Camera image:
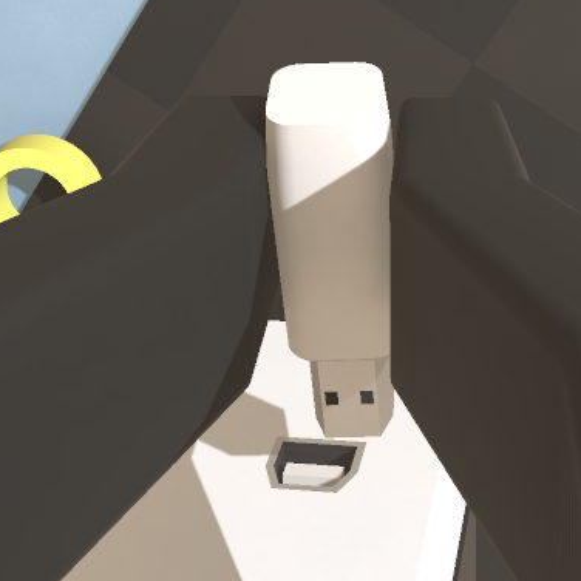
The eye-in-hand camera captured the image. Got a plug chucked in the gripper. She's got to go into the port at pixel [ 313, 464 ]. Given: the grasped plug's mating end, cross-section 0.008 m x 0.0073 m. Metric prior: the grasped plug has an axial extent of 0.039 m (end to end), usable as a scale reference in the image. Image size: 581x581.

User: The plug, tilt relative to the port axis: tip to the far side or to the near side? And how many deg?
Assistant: far side, 12°
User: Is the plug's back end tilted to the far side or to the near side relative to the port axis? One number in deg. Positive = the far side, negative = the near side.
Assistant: -12
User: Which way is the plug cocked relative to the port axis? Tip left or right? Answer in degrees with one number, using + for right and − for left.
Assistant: 3
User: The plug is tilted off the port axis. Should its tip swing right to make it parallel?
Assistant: no
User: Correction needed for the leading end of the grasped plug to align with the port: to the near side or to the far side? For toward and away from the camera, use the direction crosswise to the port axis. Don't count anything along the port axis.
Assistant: far side
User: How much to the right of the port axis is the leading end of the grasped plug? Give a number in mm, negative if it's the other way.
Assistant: 4.6
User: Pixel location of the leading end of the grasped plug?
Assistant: (355, 412)
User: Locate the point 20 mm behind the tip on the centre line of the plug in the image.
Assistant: (340, 262)
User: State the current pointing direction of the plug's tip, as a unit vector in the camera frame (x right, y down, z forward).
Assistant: [0.04, 0.84, 0.54]
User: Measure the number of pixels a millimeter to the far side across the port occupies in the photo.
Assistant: 5.4
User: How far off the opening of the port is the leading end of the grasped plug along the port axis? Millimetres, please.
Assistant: 10.0 mm
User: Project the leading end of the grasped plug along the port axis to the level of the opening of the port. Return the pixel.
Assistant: (357, 493)
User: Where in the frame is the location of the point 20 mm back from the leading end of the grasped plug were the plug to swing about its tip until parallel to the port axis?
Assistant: (349, 239)
